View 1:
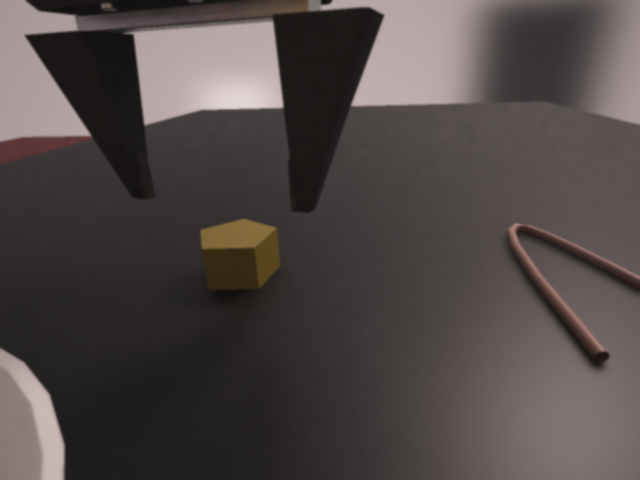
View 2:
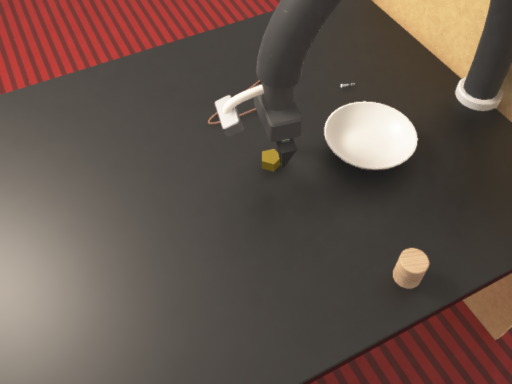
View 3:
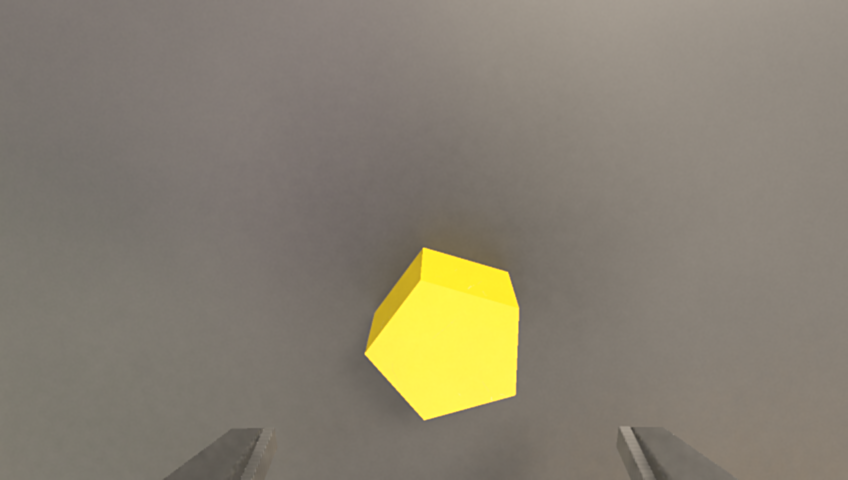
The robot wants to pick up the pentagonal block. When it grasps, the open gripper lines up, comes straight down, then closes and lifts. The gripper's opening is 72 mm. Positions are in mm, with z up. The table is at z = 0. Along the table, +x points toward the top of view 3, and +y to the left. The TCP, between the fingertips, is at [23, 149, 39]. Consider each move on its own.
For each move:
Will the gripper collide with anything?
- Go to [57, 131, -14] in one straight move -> Yes.
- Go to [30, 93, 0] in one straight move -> Yes.
